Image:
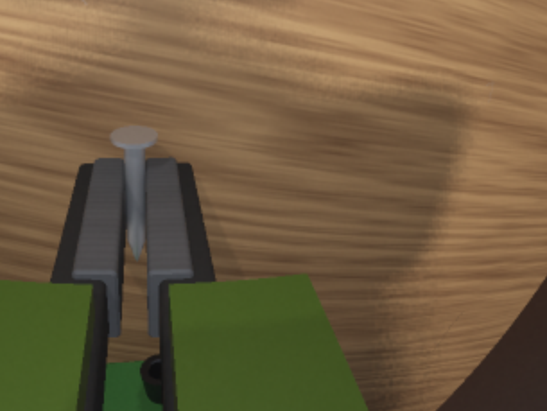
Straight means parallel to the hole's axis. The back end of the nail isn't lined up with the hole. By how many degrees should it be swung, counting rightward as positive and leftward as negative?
-8°
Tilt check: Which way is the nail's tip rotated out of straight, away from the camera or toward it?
The tip is rotated 4° toward the camera.
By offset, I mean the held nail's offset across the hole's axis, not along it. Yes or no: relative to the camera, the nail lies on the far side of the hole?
Yes
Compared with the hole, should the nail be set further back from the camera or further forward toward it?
Further forward
